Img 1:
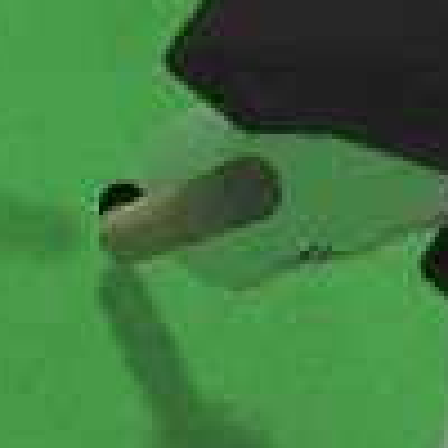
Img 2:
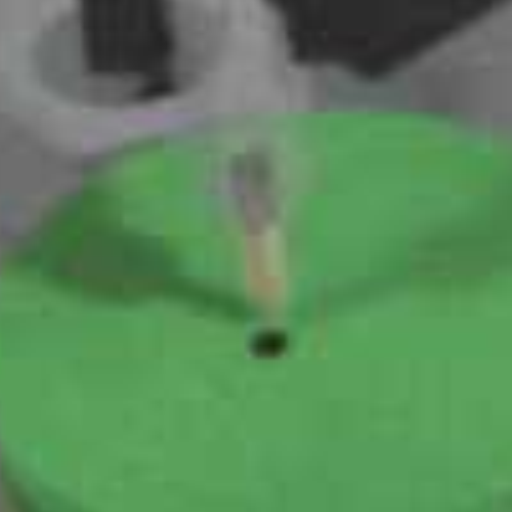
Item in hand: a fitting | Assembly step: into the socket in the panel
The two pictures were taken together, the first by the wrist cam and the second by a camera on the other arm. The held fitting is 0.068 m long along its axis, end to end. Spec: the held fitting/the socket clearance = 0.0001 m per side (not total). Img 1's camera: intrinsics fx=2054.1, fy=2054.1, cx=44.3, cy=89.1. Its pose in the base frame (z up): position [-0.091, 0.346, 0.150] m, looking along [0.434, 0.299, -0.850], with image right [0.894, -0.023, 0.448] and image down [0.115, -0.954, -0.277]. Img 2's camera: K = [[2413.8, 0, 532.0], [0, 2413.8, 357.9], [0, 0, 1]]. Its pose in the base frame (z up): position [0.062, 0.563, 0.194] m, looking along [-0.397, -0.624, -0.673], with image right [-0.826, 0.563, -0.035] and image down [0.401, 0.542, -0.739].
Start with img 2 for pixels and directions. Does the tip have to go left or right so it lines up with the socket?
left

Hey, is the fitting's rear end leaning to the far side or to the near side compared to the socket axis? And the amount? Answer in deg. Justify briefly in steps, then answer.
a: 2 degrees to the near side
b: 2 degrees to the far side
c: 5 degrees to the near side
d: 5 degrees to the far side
If it were straight, the fitting would be seen about 50° from end-on
It's seen about 52° from end-on
Its rear end leans 52 - 50 = 2° to the far side, so its tip points to the near side
So: b

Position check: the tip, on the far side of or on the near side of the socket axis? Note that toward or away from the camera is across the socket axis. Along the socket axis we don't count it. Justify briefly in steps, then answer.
Img 2: tip at [269, 297], socket at [269, 343]
Img 1: tip at [123, 237], socket at [125, 210]
Let g be the gap along the axis, d the offset away from img 2's camera, and s the offset to the right in img 2
s ≈ 0.8 mm
In img 2 it looks 5.0 mm out along the axis: 0.75 g + 0.66 d = 5.0
In img 1 it looks -1.0 mm out along the axis: 0.53 g - 0.66 d - 0.53 s = -1.0
Solving: g = 3.5 mm, d = 3.6 mm
So: far side

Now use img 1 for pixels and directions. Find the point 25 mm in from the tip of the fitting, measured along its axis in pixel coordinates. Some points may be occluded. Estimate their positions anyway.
[316, 164]

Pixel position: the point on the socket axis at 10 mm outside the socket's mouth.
[194, 178]

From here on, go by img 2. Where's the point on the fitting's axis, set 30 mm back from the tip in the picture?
[233, 64]

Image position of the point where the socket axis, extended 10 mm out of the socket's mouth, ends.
[258, 273]

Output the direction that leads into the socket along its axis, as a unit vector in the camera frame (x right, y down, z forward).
[0.04, 0.74, 0.67]

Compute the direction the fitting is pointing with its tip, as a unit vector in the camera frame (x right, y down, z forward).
[0.05, 0.76, 0.65]

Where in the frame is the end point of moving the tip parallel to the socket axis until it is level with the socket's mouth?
[272, 321]

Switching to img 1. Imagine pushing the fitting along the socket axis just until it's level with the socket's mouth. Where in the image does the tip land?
[101, 247]

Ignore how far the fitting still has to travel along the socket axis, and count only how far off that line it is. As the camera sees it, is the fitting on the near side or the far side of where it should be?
the near side
